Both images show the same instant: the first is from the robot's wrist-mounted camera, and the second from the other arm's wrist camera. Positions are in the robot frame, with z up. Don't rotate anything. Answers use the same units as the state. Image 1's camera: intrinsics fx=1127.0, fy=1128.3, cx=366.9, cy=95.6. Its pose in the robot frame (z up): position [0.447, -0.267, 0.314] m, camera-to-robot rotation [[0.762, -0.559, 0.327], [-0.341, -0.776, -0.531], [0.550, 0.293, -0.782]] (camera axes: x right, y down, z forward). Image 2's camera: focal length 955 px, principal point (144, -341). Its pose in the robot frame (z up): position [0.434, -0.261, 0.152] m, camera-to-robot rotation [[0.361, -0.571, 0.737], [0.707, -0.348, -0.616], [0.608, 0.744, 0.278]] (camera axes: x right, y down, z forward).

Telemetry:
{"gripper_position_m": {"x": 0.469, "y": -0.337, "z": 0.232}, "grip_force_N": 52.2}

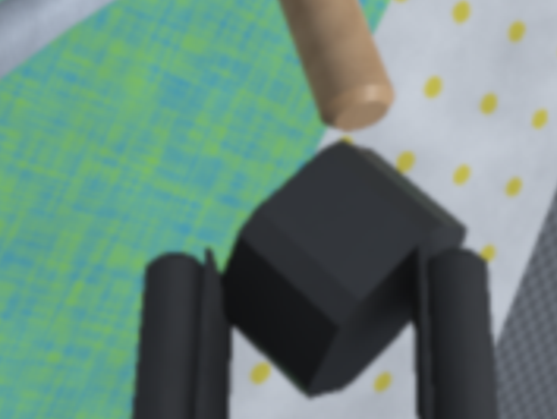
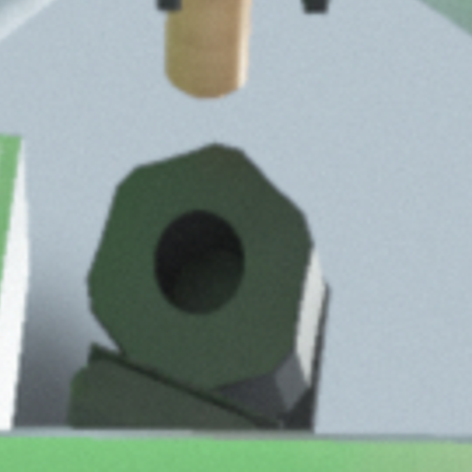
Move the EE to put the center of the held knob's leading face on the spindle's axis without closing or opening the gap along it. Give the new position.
{"x": 0.479, "y": -0.342, "z": 0.233}
